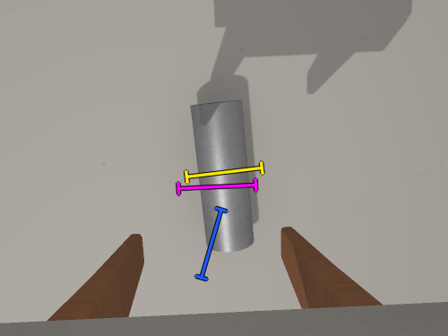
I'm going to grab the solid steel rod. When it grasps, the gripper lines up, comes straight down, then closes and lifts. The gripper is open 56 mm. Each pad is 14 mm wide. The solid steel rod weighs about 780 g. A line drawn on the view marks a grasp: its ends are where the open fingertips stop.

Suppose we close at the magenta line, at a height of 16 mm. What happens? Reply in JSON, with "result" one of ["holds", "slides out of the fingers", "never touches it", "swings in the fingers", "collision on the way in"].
{"result": "holds"}
